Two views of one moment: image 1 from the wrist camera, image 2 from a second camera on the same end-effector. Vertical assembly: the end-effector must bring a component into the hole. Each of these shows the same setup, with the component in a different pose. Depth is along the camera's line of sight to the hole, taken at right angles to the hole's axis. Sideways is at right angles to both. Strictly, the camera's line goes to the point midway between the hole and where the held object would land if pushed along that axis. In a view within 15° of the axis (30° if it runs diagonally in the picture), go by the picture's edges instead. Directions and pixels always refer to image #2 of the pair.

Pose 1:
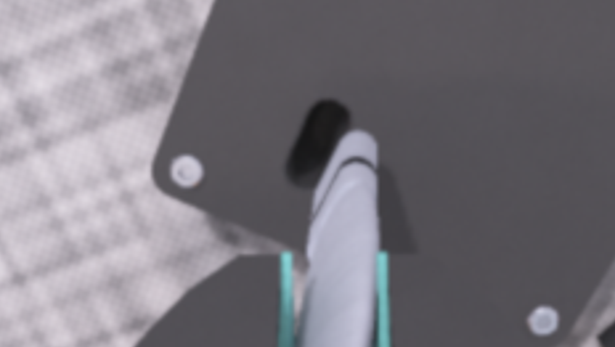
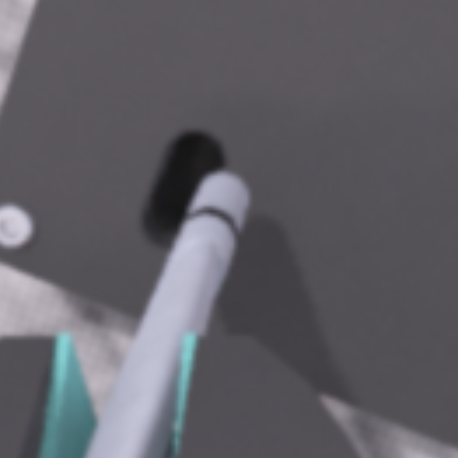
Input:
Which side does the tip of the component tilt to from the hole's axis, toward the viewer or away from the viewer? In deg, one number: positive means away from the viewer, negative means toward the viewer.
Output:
-4
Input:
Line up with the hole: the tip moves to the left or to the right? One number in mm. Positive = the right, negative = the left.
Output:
-4.2
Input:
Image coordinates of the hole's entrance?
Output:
[182, 193]
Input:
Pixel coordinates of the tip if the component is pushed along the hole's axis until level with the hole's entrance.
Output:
[219, 200]
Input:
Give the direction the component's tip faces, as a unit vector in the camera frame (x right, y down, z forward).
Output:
[0.04, -0.49, 0.87]

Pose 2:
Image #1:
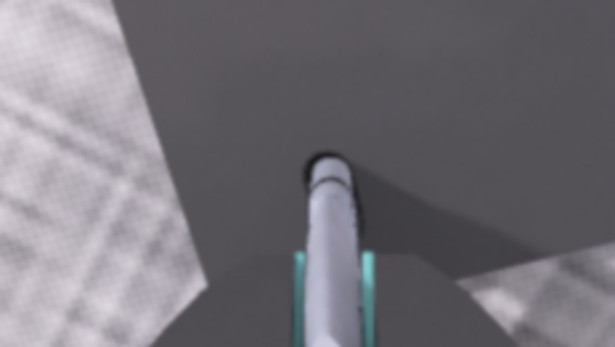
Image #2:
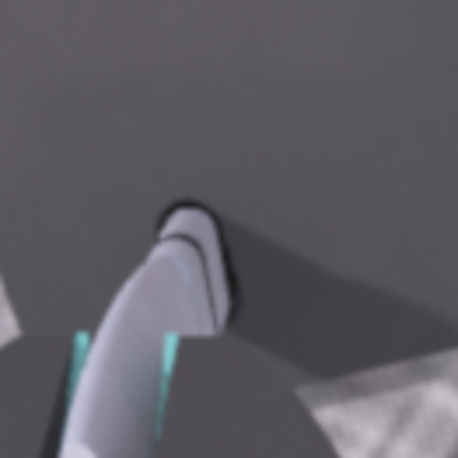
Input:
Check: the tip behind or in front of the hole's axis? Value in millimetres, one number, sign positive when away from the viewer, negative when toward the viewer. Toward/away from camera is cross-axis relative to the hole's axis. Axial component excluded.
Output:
-0.5
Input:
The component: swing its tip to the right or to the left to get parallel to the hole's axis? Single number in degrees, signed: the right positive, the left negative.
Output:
-1
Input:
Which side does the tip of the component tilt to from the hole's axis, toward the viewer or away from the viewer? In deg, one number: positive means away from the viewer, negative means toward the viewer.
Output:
1
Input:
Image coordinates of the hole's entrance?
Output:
[199, 265]
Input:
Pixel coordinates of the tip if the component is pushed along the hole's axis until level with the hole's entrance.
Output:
[200, 261]
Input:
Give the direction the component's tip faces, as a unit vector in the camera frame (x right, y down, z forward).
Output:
[0.00, -0.39, 0.92]
